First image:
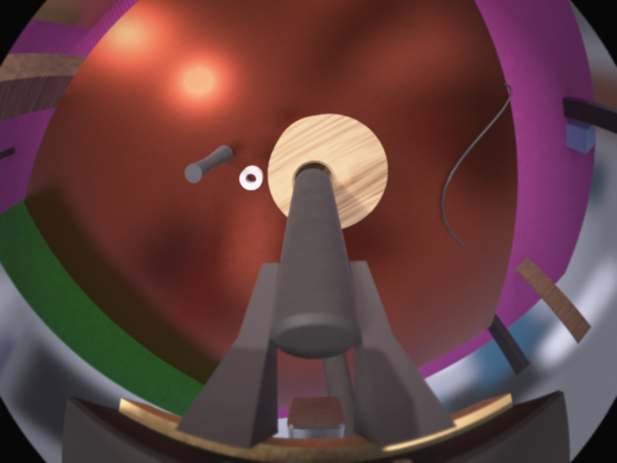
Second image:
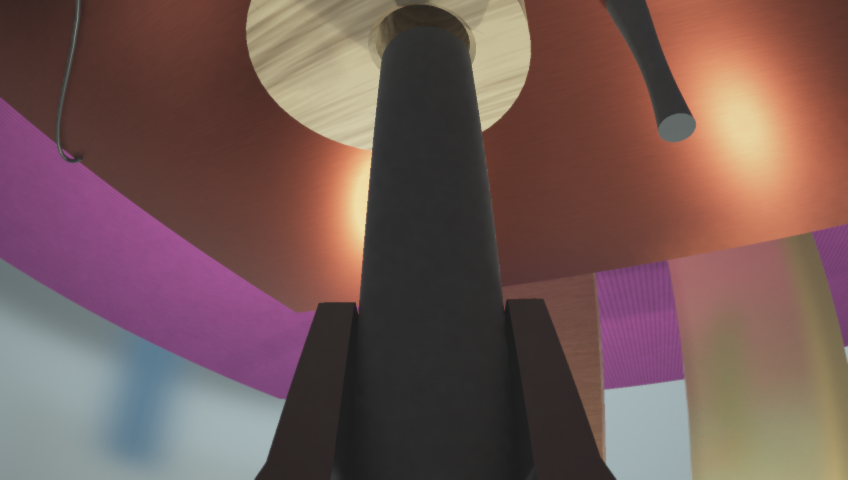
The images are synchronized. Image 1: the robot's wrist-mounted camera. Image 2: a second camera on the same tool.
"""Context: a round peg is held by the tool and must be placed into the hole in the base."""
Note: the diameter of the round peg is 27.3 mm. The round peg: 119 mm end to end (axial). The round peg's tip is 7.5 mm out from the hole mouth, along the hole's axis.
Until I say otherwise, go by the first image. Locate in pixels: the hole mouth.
(314, 182)

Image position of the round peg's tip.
(312, 185)

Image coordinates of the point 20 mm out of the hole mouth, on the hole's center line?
(317, 190)

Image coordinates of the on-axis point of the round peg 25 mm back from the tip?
(313, 200)

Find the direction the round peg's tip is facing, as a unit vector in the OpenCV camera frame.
[0.01, -0.56, 0.83]

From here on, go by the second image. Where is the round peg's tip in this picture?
(426, 62)

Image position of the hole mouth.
(421, 48)

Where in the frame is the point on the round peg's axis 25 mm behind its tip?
(427, 112)

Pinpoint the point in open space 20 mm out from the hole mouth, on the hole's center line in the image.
(415, 87)

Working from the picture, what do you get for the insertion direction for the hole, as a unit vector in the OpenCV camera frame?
[0.09, -0.84, 0.53]

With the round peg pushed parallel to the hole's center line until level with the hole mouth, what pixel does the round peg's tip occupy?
(427, 48)

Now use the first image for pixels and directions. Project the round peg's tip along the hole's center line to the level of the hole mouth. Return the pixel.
(311, 182)

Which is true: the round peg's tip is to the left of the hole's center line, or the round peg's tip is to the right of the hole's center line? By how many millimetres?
1.9 mm left

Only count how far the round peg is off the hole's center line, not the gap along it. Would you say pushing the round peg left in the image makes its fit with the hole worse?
Yes

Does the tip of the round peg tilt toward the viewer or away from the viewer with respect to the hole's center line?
toward

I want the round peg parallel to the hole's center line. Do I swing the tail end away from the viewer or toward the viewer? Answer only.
toward
